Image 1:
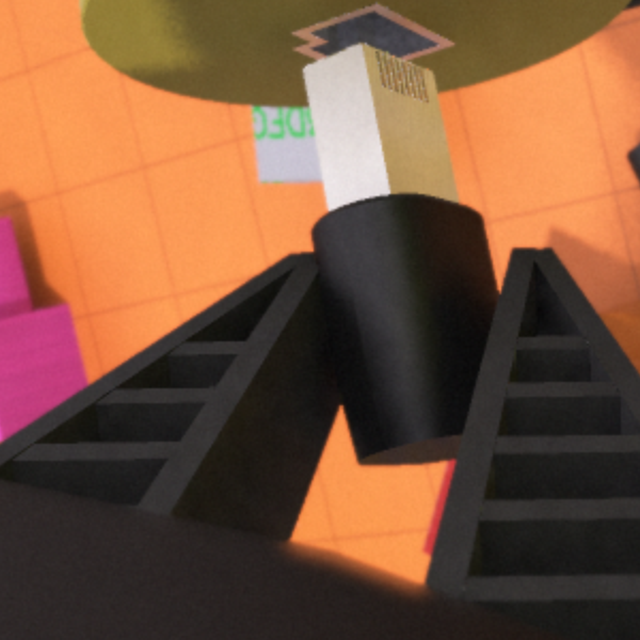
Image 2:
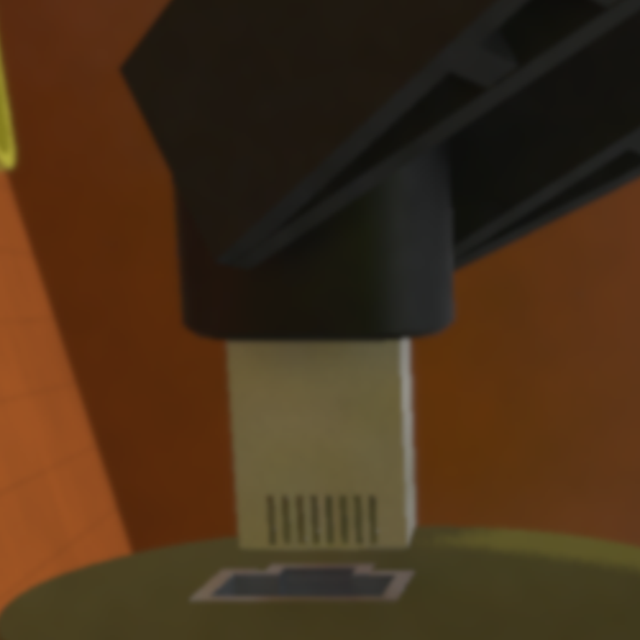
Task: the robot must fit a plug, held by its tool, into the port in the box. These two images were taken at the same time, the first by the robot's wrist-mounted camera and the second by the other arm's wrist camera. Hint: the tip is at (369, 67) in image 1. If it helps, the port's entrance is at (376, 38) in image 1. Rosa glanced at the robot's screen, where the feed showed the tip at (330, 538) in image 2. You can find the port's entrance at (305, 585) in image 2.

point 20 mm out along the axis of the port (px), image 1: (403, 241)
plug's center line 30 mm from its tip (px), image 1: (429, 380)
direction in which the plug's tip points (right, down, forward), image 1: [-0.22, -0.94, 0.27]
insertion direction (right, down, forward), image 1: [-0.17, -0.96, 0.24]
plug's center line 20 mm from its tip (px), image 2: (316, 256)
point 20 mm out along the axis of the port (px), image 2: (294, 305)
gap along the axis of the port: 3.4 mm
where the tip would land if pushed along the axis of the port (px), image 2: (331, 585)
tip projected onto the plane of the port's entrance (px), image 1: (364, 33)
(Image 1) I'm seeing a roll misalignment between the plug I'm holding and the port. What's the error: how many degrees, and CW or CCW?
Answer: 3.0° CCW
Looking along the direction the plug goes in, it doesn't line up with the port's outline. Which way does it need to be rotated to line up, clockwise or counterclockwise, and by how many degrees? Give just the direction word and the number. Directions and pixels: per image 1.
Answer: clockwise 3.0
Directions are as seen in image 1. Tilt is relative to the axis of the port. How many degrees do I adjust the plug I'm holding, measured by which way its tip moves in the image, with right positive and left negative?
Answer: 3.1°
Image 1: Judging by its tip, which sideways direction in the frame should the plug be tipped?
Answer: Right
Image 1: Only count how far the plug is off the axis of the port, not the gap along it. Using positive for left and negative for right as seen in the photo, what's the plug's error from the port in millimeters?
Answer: +1.0 mm
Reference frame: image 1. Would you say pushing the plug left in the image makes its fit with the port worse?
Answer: Yes
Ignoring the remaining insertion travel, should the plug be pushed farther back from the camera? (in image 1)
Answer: Yes.
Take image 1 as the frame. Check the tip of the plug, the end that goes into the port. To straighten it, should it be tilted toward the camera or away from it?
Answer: Toward the camera
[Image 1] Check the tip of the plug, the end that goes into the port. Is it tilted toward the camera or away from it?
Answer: Away from it
